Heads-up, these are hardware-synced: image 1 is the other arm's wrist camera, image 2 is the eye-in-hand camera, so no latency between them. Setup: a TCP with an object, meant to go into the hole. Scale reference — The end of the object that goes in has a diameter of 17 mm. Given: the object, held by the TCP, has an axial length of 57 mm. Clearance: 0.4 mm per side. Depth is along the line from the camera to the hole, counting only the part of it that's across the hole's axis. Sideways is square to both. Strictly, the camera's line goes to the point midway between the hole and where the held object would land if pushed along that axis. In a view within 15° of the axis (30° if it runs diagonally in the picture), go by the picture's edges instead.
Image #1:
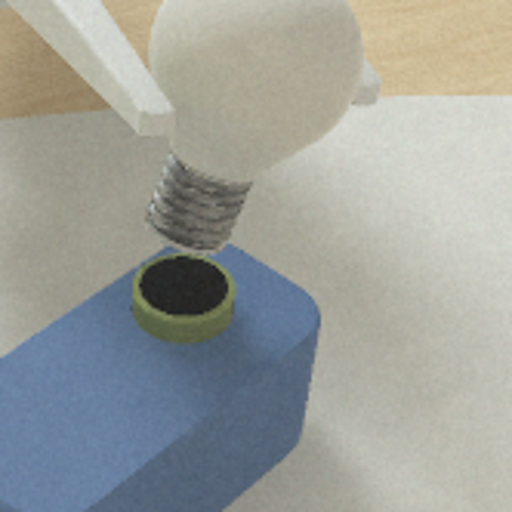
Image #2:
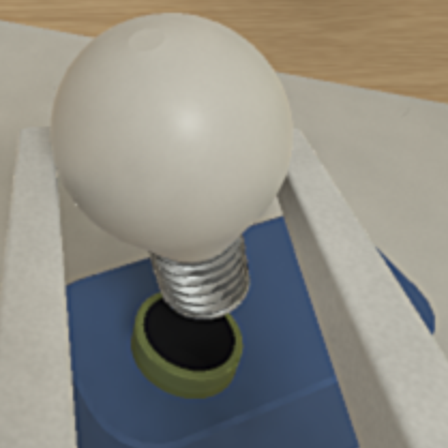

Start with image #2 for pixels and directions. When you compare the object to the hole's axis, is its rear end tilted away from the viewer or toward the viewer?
toward
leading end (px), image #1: (184, 232)
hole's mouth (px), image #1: (183, 285)
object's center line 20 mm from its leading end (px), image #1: (220, 144)
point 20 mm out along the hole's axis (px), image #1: (186, 208)
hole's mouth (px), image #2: (189, 331)
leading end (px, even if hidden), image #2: (204, 281)
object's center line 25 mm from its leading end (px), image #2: (182, 190)
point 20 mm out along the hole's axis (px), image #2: (209, 260)
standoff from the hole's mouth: 14 mm
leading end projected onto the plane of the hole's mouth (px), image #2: (190, 330)
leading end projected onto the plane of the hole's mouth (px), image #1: (182, 286)

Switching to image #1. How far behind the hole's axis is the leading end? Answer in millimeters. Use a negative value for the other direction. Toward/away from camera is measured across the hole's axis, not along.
0

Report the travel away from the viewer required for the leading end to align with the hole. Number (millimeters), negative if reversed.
0
